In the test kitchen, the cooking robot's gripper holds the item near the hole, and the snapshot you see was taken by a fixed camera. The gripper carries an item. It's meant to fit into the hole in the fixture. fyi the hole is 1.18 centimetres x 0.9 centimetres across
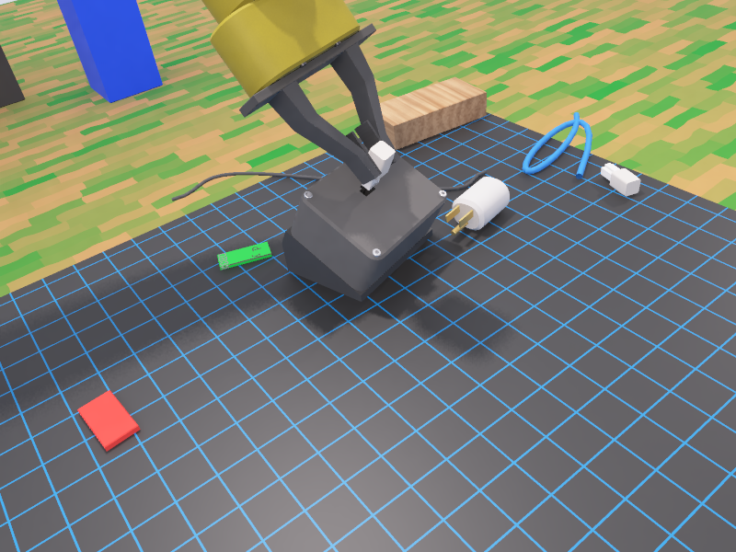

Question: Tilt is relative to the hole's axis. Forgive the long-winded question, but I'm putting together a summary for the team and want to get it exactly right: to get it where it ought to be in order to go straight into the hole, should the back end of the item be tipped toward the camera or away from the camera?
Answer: Away
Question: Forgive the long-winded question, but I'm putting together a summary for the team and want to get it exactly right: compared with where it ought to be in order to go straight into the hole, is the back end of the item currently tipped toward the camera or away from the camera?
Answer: Toward
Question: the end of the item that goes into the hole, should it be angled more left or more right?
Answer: left
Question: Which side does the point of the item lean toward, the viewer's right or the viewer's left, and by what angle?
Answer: The viewer's right, 2°
